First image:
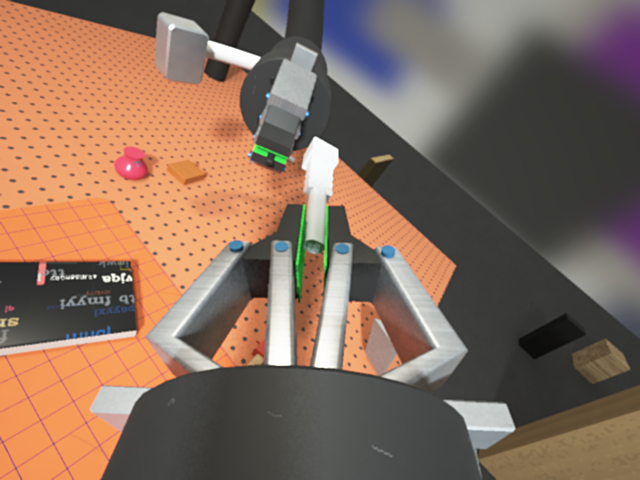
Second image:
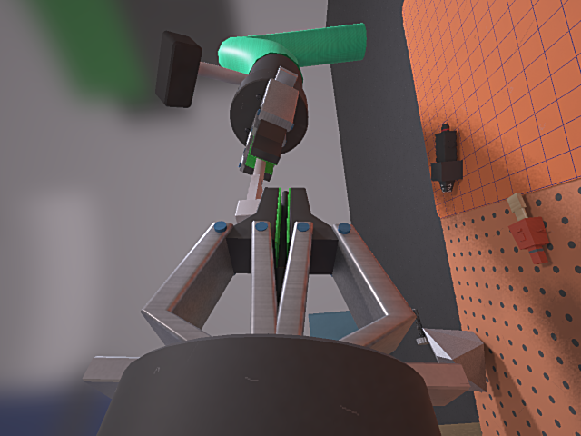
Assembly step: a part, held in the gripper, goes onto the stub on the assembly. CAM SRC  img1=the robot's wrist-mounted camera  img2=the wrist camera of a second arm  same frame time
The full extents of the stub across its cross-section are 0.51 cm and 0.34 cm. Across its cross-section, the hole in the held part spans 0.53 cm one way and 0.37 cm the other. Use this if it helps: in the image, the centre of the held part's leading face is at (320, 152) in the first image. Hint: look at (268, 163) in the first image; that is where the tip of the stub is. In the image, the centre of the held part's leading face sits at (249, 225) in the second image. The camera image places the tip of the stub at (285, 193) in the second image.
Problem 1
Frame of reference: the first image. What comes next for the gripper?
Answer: Roll the part 5° counterclockwise, as seen from its tail end. Move the part 29 mm left and 16 mm away from the camera. Then guide it straight on.
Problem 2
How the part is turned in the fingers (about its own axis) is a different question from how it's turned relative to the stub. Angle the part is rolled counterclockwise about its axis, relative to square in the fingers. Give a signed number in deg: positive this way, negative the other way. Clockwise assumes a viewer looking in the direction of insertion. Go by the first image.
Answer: -29
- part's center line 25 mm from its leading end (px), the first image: (319, 175)
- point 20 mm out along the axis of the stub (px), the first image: (263, 180)
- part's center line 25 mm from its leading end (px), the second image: (254, 197)
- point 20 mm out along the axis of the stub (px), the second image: (286, 171)
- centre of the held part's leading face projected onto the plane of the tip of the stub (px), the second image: (248, 228)
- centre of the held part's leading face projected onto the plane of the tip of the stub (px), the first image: (320, 150)
